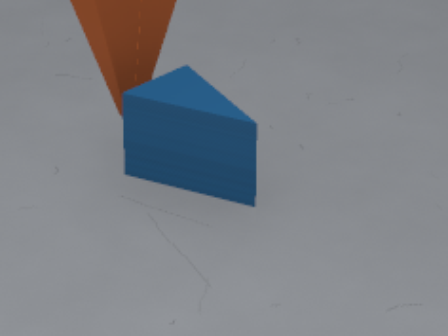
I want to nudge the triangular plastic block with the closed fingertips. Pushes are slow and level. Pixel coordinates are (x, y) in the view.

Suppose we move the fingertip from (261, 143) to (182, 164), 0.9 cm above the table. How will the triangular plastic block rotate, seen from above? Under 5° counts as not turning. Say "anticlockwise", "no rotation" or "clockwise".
clockwise
